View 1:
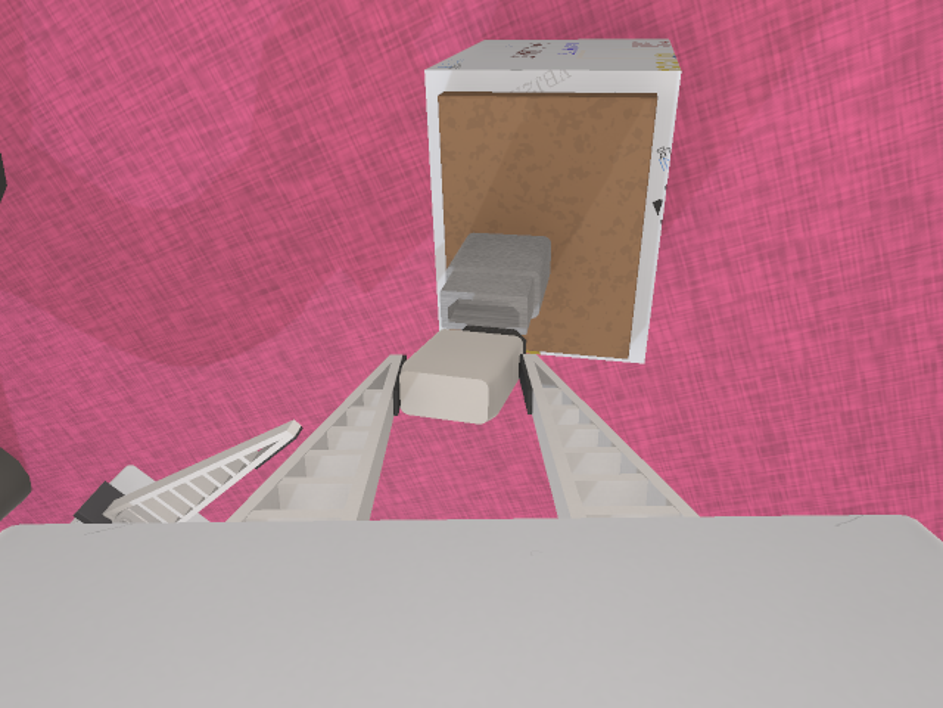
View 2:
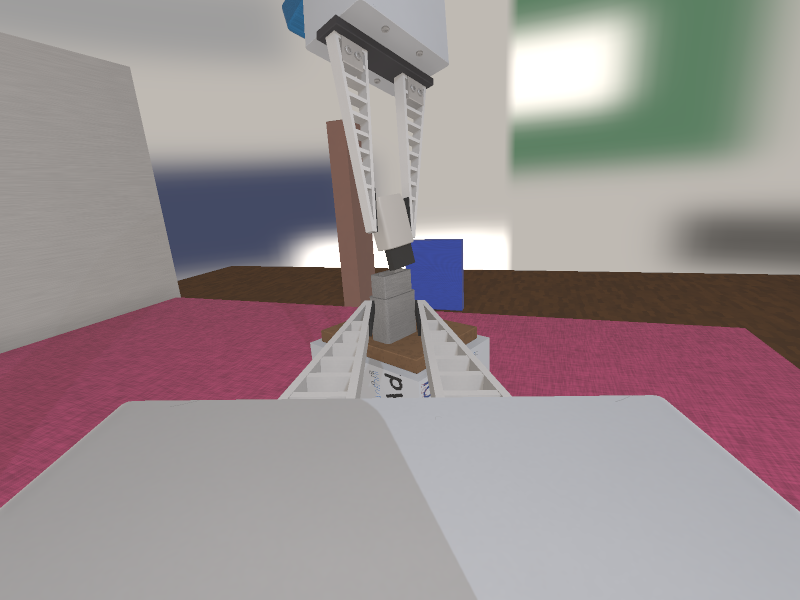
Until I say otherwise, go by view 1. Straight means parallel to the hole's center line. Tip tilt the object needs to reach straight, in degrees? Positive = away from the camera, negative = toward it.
-9°
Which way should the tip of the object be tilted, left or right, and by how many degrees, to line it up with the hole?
Left, 7 degrees
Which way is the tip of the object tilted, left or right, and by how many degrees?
Right, 7 degrees
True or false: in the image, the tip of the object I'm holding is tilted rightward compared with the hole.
True
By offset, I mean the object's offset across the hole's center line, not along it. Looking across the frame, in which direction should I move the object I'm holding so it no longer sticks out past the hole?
To the left.
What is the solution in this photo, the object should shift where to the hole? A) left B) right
A
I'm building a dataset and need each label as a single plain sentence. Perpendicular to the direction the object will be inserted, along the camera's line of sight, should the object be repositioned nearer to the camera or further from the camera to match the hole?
It should be repositioned nearer to the camera.
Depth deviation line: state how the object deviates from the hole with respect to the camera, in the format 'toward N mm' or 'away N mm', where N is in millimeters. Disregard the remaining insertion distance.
away 5.5 mm
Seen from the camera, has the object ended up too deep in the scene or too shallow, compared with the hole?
Too deep
